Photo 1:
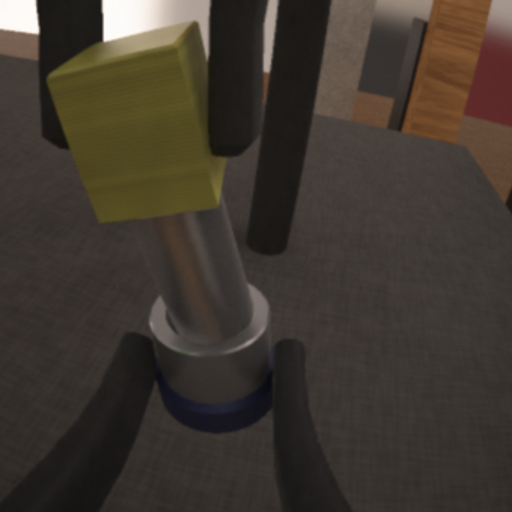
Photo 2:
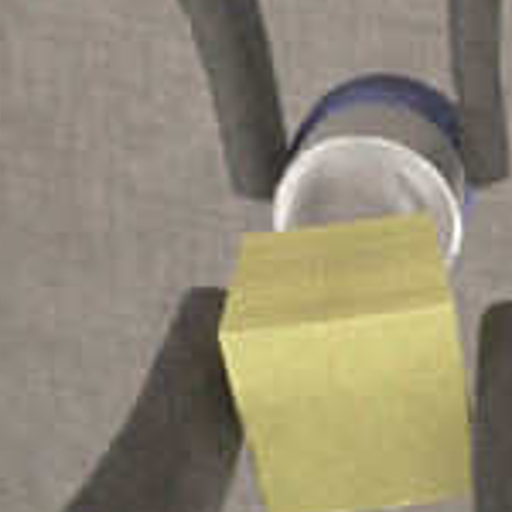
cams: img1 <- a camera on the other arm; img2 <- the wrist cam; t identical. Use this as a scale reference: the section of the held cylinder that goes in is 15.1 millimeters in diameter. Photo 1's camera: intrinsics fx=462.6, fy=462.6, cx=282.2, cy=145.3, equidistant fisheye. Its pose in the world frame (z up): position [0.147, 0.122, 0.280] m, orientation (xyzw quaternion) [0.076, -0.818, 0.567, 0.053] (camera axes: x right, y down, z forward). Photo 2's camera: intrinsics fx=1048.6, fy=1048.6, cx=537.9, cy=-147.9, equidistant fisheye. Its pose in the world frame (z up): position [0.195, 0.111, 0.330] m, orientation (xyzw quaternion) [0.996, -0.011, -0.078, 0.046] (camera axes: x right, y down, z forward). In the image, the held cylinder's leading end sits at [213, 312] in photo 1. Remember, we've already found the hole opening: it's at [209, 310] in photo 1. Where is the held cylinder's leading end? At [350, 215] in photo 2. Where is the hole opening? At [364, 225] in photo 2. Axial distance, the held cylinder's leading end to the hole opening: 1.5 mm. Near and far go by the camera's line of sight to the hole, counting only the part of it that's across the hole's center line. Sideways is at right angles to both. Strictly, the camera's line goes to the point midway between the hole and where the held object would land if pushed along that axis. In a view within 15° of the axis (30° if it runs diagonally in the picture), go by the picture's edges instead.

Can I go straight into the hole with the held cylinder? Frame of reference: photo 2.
No. Swing the held cylinder's back end 7° left and 8° to the far side, pivoting on its tip. Shift the held cylinder 2.0 mm right and 1.4 mm to the far side. Then guide it straight in.
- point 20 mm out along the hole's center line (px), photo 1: [199, 220]
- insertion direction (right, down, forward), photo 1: [0.00, 0.93, 0.37]
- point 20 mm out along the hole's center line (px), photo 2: [337, 302]
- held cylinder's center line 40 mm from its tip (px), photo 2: [354, 366]
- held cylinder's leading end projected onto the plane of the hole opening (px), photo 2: [352, 210]
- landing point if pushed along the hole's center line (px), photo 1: [214, 318]
